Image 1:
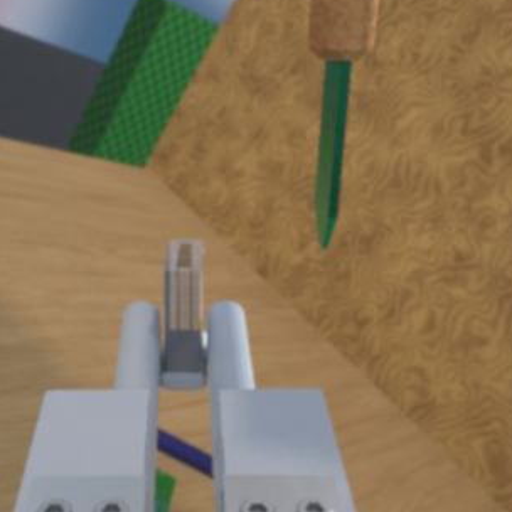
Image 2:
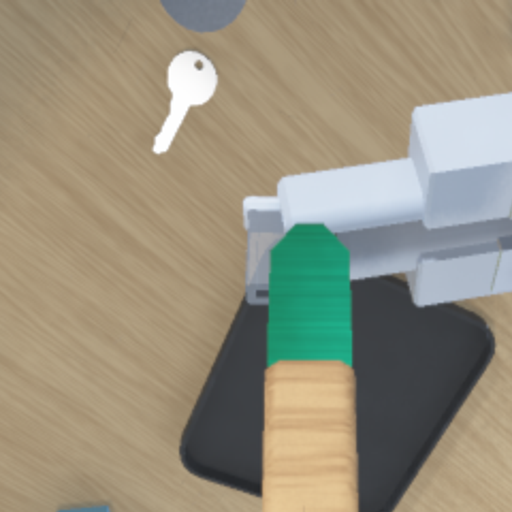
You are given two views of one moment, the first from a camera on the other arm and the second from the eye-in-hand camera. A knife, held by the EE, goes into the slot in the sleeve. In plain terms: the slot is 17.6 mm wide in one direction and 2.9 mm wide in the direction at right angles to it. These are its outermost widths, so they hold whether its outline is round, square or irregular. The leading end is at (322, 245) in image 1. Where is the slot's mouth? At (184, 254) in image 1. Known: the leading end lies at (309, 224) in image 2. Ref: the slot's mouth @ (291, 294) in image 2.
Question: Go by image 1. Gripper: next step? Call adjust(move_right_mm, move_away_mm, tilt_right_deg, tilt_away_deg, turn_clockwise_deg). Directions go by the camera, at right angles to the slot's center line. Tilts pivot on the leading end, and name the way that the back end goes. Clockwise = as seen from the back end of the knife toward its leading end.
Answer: adjust(-28.9, 2.3, 0, 1, 0)
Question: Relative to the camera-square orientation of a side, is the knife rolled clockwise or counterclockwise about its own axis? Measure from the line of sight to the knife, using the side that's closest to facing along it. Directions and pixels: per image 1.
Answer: Counterclockwise
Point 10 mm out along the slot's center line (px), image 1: (184, 209)
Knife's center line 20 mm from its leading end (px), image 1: (330, 147)
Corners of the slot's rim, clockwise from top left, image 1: (179, 242), (192, 243), (190, 267), (176, 267)
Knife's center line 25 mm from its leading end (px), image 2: (309, 321)
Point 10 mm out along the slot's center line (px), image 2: (290, 328)
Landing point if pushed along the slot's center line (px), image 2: (309, 210)
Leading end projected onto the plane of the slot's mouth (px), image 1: (320, 262)
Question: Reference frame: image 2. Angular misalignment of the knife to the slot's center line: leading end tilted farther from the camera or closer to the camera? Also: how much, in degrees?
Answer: 0.1° farther
